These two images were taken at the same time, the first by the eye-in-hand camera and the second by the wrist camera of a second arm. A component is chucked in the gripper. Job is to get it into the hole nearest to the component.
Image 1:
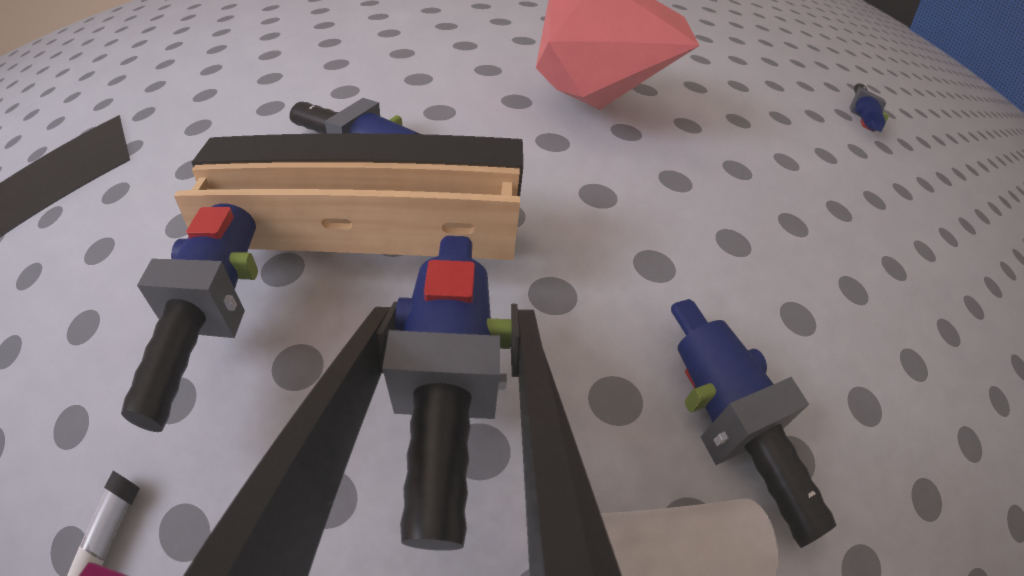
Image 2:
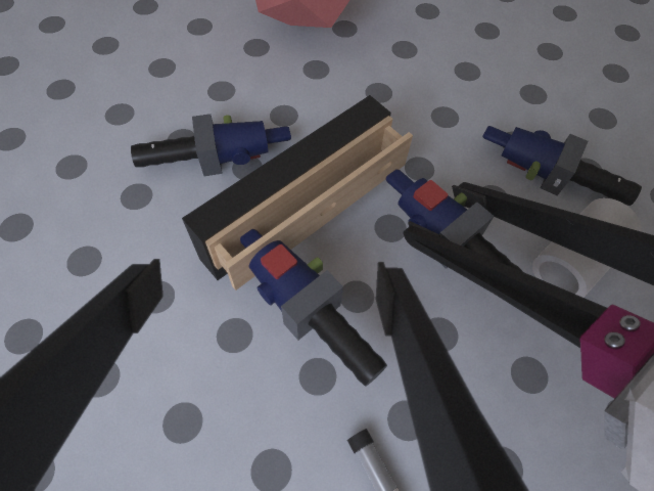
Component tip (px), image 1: (456,239)
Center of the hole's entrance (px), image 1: (458,228)
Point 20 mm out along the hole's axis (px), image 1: (453,277)
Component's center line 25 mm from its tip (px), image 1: (450,306)
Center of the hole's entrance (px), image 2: (384,167)
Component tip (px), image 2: (391,174)
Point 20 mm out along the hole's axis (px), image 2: (413,193)
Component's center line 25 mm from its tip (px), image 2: (427,206)
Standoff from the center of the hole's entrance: 5 mm
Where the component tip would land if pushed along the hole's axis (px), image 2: (384,168)
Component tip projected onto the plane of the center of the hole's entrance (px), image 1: (458,228)
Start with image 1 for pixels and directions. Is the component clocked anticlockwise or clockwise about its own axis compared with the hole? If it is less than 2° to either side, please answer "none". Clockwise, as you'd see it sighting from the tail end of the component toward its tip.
none
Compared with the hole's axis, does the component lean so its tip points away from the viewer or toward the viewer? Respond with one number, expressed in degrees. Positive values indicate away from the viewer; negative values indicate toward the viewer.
0
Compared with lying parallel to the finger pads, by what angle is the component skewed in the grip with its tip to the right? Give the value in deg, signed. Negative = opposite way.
0
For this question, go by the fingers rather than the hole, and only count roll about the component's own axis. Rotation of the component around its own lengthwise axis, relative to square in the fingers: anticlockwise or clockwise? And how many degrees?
3° clockwise
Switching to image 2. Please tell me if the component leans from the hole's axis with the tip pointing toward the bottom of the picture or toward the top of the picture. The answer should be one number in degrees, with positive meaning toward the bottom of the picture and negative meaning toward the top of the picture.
0
